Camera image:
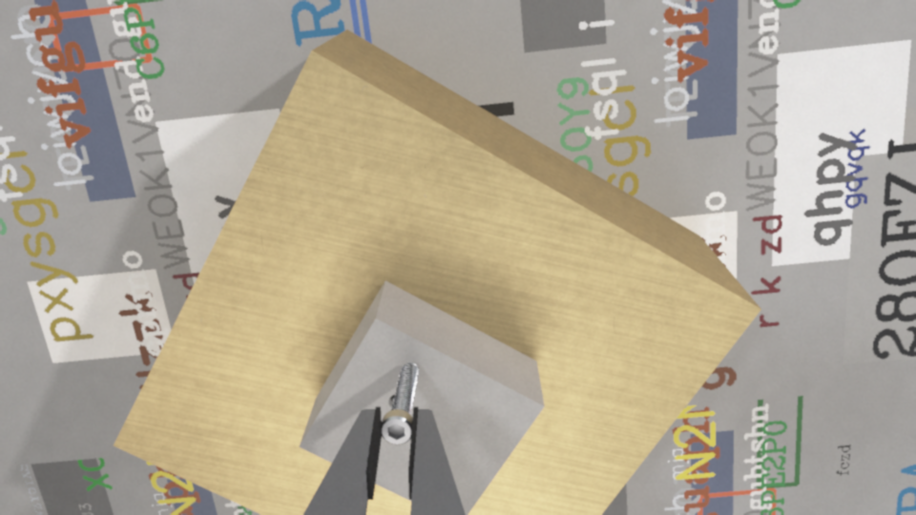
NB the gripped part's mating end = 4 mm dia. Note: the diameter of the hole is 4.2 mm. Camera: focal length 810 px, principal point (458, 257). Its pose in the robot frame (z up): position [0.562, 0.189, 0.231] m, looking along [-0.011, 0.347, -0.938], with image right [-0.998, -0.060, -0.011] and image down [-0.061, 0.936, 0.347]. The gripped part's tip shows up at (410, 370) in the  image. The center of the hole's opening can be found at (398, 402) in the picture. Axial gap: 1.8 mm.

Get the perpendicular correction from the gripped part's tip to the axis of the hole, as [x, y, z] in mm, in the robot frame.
[2.4, 9.0, 0.0]
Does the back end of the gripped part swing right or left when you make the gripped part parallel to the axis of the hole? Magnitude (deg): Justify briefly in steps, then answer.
Tip at (410, 370)
20 mm back along its center line: (398, 420)
If it were straight, that would be at (403, 420)
The difference has a component of 4.3 px left
At about 5.26 px/mm, that's 4.3 / 5.26 = 0.8 mm
Its back end leans asin(0.8 / 20) = 2° that way, so its tip points right
Answer: right, 2°
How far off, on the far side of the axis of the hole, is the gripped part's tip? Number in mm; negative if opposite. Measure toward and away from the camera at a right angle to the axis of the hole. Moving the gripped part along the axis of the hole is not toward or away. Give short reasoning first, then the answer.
Tip at (410, 370), hole at (398, 402)
Gap along the axis ≈ 1.8 mm
Pushed straight in, it lands at (410, 366)
Its miss has a component of 37.3 px toward the camera
Scale that way ≈ 4.05 px/mm
Offset = 37.3 / 4.05 = 9.2 mm
Answer: -9.2
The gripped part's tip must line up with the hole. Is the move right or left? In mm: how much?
left, 1.5 mm
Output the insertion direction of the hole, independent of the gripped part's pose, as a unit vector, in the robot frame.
[0.00, 0.00, -1.00]
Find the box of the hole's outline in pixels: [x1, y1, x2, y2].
[388, 393, 407, 410]
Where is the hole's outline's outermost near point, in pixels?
(399, 394)
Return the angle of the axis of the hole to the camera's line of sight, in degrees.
31°
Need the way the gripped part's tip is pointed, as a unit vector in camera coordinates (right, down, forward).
[0.05, -0.35, 0.94]
